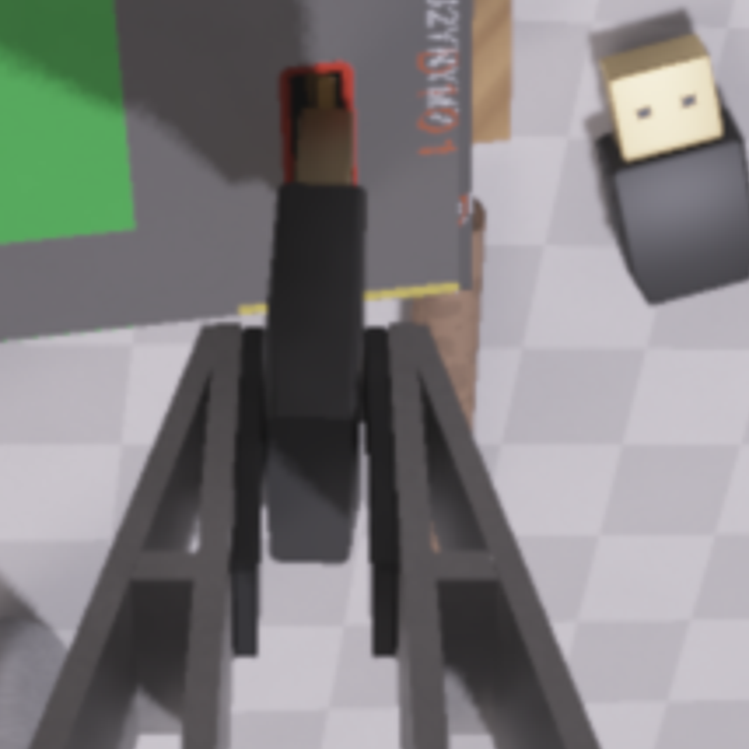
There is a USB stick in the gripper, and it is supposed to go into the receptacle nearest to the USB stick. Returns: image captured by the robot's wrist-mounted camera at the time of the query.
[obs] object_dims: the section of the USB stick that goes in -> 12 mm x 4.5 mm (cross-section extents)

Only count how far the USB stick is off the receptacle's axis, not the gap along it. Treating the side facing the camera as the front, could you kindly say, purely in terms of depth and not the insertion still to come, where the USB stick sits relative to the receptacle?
Behind it
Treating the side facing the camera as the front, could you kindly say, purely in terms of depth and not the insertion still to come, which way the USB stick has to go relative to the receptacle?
Toward the front
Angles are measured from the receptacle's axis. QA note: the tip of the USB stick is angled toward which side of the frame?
Right
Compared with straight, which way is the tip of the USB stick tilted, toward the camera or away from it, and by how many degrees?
Away from the camera, 3°
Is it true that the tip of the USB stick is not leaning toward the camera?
Yes
